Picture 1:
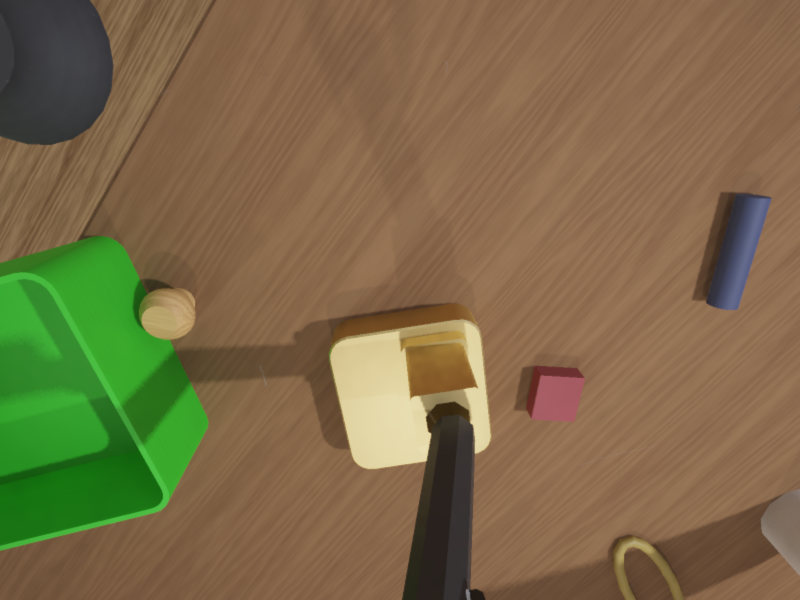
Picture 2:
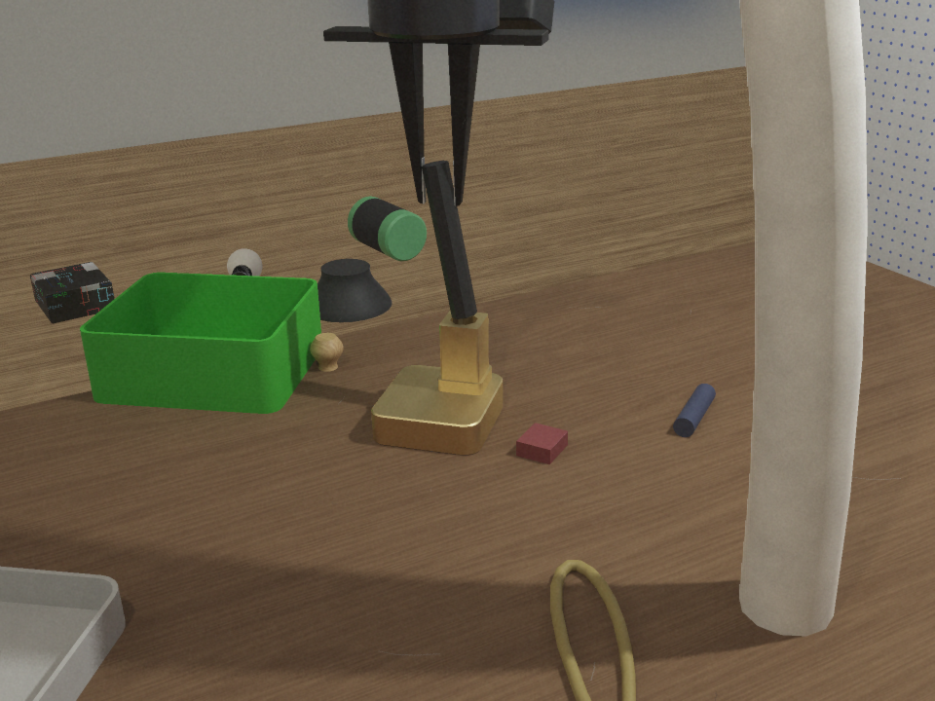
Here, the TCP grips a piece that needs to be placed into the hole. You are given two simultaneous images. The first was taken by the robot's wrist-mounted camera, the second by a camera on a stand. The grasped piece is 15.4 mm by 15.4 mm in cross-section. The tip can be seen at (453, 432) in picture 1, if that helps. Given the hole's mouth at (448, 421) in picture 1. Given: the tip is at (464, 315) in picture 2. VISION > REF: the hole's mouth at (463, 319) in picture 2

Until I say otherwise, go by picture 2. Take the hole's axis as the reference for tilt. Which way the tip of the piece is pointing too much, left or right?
It points too much to the right.
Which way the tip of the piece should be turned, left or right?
It should be turned to the left.
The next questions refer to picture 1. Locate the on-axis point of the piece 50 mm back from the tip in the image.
(443, 533)
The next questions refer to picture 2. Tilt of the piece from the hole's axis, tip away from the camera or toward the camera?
Toward
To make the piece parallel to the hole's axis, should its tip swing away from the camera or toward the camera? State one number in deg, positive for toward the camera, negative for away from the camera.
-6
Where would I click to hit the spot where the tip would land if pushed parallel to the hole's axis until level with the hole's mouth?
(464, 321)
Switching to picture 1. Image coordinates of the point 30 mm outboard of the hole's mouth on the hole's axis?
(459, 475)
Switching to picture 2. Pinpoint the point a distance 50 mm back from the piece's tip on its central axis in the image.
(449, 239)
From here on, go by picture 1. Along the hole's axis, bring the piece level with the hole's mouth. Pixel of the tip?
(452, 426)
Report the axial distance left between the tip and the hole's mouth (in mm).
4.1 mm
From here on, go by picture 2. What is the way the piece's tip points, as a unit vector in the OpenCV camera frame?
[0.18, 0.93, 0.32]
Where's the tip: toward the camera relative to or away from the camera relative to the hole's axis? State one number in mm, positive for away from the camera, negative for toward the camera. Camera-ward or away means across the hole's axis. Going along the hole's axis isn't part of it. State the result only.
-2.7
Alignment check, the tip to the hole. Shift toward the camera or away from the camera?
Away
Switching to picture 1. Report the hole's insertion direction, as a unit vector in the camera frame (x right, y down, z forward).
[-0.04, -0.36, 0.93]
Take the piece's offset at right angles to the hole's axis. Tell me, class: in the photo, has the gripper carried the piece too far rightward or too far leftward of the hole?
It has carried it too far rightward.
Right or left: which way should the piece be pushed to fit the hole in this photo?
It should be pushed to the left.
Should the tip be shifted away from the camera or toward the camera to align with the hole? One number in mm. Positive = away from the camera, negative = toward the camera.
-2.5
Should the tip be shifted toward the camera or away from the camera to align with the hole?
Toward
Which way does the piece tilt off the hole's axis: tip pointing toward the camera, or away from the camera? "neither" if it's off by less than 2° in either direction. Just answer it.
Away
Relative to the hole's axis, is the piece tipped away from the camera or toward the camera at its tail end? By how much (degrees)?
Toward, 4°
